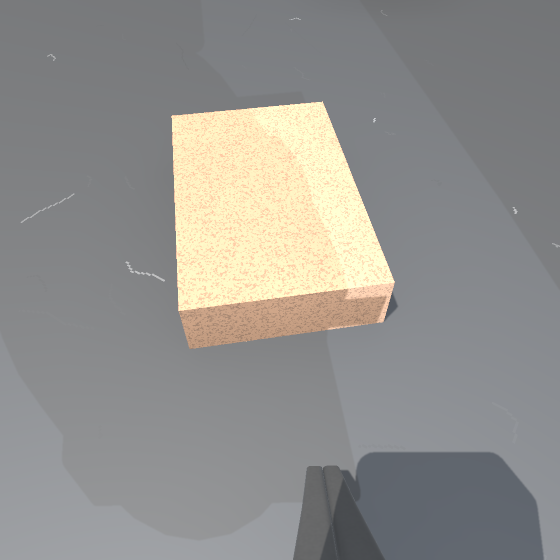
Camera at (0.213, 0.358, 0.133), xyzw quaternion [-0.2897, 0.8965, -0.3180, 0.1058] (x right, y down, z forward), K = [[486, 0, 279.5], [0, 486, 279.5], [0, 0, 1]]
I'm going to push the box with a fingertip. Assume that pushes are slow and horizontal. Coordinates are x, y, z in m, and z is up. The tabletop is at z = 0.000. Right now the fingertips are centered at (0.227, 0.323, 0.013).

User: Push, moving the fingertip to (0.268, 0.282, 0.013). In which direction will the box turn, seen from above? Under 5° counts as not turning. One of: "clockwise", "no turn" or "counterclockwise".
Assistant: no turn

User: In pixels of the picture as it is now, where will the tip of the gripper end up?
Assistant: (284, 291)
